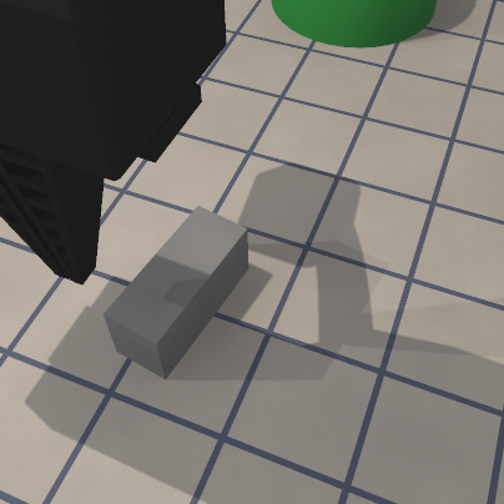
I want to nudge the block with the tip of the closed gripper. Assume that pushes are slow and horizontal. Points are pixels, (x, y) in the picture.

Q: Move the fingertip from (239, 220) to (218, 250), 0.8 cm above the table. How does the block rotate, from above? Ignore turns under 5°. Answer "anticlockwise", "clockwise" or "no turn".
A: no turn
